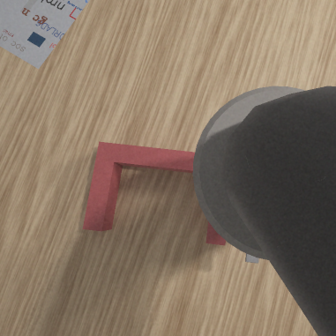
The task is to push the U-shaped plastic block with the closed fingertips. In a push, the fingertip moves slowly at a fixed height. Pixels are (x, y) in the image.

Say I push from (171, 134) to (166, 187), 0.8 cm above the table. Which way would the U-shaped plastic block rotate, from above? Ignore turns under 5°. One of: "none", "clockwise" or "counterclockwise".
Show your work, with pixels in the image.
In the image, it goes mostly down.
The center of mass is at (164, 180).
The push's line passes through the center of mass.
Pushing down, through the center of mass, slides it with almost no turn.
Answer: none
